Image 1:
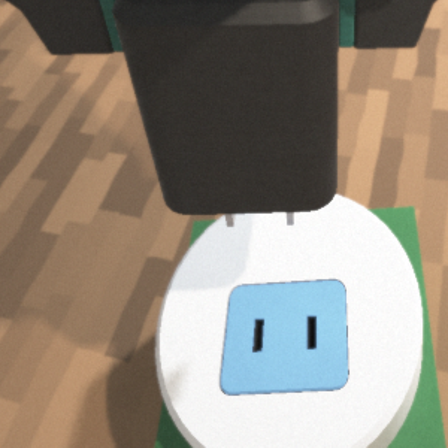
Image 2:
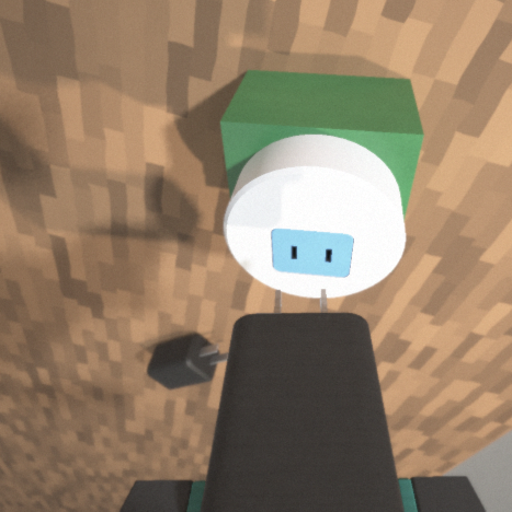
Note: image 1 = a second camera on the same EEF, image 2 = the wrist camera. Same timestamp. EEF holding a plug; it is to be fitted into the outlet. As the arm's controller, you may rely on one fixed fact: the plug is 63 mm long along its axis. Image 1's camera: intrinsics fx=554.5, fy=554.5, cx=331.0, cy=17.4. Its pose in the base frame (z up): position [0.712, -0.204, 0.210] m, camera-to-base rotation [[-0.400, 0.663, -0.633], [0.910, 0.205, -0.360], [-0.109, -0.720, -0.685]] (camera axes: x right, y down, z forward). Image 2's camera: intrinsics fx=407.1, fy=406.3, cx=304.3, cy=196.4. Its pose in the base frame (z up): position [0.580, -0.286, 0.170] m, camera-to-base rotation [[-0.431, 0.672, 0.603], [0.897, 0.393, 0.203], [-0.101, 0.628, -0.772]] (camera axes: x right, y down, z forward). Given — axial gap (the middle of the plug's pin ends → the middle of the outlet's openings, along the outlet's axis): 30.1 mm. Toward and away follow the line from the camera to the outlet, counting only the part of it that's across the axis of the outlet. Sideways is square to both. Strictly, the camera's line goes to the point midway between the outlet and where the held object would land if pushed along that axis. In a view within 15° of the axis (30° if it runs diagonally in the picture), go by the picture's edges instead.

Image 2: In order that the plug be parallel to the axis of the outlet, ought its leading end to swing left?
No
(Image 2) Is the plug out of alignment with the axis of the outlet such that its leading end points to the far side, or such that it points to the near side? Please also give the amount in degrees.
Far side, 9 degrees
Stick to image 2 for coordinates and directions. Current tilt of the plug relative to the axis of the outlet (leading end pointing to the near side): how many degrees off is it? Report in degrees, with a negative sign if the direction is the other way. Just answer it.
-9
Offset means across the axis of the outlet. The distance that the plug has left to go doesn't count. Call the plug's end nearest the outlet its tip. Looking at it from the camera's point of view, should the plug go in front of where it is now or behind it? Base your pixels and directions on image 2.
behind
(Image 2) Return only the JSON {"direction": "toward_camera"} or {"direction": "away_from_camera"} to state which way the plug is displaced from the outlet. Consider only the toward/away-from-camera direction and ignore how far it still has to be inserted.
{"direction": "toward_camera"}
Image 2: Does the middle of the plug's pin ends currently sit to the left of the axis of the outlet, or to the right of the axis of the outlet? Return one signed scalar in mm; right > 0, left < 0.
-1.6
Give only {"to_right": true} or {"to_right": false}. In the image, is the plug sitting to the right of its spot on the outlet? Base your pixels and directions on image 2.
{"to_right": false}
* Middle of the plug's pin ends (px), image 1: (261, 214)
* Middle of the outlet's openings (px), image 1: (285, 333)
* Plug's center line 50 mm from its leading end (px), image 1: (239, 28)
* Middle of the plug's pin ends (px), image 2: (300, 296)
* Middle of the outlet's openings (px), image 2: (311, 254)
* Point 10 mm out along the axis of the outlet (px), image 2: (308, 275)
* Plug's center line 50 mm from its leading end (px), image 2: (302, 495)
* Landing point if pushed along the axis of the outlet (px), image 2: (310, 224)
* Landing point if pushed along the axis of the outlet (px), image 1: (284, 270)
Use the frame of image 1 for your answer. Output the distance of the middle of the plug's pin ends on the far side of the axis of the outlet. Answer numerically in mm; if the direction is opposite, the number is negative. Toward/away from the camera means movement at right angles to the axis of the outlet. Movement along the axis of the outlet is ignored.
13.3
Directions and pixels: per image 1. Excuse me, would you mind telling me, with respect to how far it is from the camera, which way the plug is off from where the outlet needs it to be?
Too far from the camera
